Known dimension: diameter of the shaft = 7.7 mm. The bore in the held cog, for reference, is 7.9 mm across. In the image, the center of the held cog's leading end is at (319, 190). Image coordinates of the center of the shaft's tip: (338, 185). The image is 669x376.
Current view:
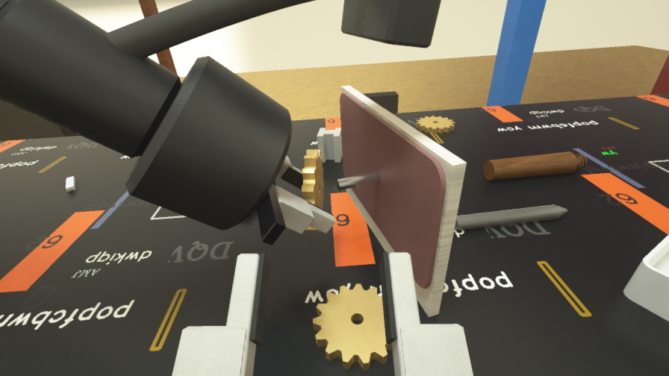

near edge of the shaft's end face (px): (339, 184)
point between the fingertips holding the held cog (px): (319, 202)
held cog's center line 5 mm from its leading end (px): (312, 190)
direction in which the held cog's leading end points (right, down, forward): [1.00, 0.00, -0.07]
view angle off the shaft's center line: 76°
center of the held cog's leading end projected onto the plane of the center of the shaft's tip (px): (339, 185)

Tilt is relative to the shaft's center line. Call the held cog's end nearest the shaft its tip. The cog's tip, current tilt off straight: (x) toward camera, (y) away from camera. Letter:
x

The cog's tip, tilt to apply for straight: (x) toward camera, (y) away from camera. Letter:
y

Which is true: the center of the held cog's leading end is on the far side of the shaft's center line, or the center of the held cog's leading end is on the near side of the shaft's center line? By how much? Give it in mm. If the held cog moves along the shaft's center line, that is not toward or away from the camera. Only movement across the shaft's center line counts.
Unclear from this view: probably between 7 mm to the near side and 6 mm to the far side. A closer look or another angle would help.
